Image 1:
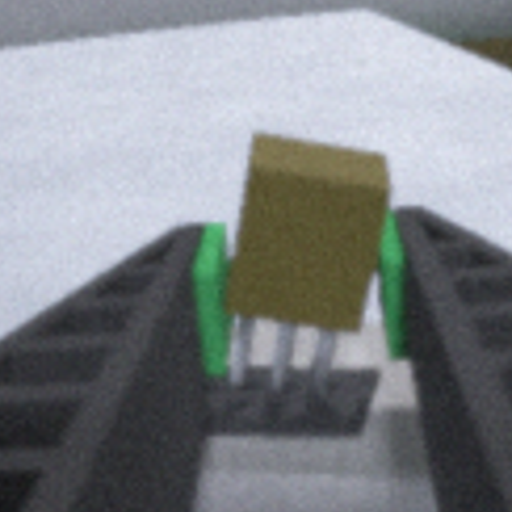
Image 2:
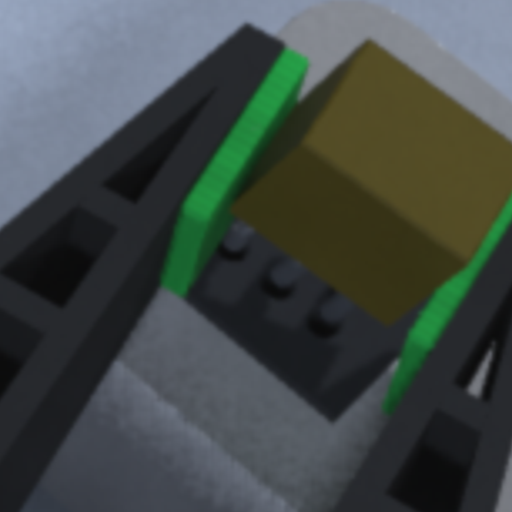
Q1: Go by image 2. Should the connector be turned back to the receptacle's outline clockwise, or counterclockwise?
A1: clockwise
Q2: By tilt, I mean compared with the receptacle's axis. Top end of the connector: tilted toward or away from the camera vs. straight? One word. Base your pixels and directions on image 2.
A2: toward
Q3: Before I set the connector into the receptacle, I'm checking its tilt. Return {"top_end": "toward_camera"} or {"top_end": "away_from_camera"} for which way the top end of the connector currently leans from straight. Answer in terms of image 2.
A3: {"top_end": "toward_camera"}
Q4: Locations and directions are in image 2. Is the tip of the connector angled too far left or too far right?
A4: Too far left
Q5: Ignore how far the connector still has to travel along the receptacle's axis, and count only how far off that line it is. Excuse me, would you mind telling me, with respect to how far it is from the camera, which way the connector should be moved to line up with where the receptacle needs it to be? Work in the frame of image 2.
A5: Farther from the camera
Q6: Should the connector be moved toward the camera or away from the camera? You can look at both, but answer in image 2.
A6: away from the camera
